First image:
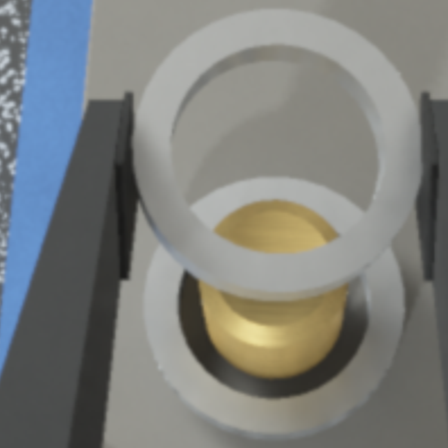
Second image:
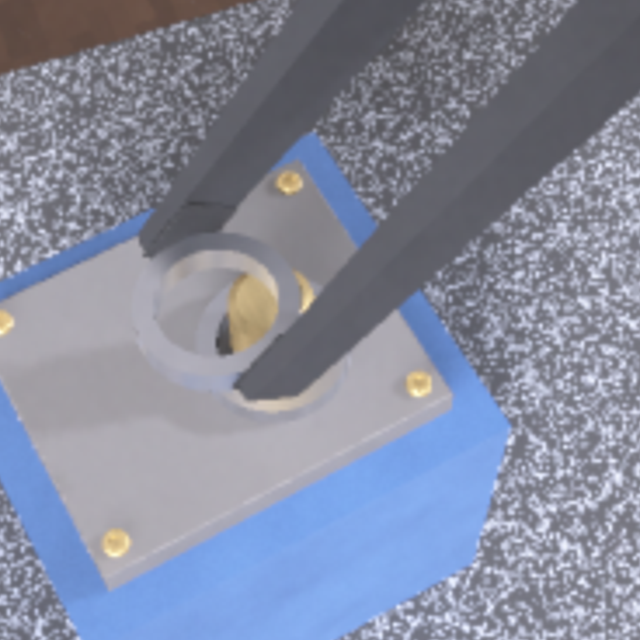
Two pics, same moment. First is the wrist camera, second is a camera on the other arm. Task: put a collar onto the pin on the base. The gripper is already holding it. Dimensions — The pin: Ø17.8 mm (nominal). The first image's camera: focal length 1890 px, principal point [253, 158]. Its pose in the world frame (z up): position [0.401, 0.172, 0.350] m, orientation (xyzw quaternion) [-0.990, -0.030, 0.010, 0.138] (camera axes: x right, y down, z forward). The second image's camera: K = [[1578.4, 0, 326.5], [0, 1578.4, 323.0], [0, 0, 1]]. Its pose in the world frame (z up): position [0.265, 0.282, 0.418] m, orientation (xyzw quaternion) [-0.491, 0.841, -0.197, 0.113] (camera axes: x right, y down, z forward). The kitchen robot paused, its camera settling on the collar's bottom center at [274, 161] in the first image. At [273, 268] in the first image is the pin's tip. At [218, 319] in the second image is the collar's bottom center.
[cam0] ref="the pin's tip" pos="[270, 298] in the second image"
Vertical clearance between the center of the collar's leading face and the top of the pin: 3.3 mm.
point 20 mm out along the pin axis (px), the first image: [273, 228]
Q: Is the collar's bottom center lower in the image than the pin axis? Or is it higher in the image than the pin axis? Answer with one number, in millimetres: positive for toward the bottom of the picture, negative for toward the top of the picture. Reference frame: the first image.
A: -12.1
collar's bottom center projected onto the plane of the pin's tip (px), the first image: [274, 169]
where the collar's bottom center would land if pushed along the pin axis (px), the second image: [219, 326]
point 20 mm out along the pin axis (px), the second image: [267, 250]
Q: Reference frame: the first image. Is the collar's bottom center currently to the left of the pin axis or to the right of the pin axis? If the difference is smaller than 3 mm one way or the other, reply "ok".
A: ok
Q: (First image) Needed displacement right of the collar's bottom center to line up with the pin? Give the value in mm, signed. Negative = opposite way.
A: -0.1
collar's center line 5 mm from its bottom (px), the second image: [216, 306]
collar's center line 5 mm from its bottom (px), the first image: [277, 151]
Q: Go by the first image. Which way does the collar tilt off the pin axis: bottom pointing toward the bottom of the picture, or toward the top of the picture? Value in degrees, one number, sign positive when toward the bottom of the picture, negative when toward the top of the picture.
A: -2
